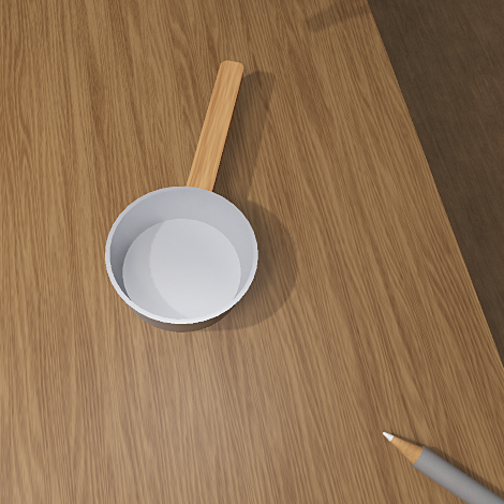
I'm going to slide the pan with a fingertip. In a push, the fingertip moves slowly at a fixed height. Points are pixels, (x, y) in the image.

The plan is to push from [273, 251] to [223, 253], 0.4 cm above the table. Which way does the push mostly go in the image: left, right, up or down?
left

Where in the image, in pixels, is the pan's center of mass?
[185, 249]

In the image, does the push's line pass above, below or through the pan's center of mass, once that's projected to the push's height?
Through it

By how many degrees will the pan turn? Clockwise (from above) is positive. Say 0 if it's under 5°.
0
